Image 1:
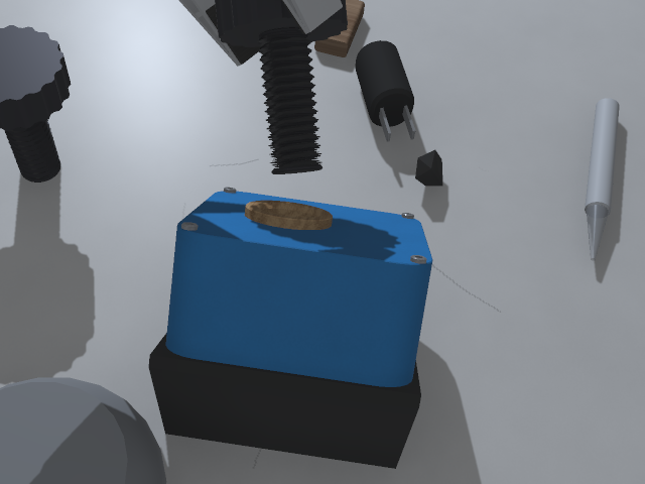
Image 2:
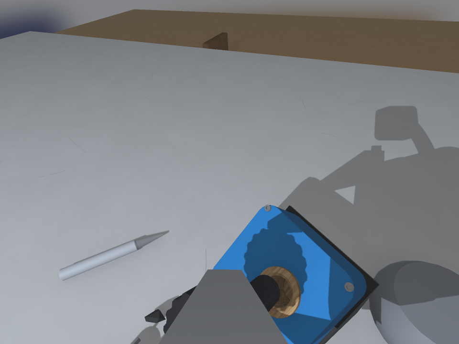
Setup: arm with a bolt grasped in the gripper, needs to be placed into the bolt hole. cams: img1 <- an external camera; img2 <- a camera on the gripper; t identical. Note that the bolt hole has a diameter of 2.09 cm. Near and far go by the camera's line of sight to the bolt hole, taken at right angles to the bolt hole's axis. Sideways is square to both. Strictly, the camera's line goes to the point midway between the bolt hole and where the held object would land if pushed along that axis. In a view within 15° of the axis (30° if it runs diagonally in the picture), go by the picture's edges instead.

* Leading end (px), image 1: (297, 171)
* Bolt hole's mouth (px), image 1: (289, 209)
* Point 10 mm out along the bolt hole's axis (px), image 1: (292, 183)
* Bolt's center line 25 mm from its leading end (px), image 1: (290, 104)
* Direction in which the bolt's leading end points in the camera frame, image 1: [0.10, 0.99, 0.04]
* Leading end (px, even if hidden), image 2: (266, 289)
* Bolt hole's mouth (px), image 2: (276, 291)
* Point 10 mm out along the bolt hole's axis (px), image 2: (269, 292)
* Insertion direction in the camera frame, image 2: [0.59, 0.29, 0.76]
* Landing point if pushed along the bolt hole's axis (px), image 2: (276, 287)
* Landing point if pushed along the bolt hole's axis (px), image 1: (292, 211)

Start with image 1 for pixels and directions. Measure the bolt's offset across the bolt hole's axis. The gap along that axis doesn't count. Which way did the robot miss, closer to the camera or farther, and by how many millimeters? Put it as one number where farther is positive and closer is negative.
-2.0 mm

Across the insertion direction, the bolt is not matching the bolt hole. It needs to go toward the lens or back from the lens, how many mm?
Back from the lens, 2.0 mm.

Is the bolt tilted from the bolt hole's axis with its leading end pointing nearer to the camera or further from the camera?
Nearer

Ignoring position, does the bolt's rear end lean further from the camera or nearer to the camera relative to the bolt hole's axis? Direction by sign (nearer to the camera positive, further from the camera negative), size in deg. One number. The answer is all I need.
-11

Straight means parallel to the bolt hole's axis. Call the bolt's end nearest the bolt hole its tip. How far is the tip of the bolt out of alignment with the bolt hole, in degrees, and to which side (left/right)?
13 degrees, right

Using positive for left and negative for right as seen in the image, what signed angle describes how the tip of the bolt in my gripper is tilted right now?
-13°

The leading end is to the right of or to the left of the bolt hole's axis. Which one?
Right

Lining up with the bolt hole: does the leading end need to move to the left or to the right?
Left
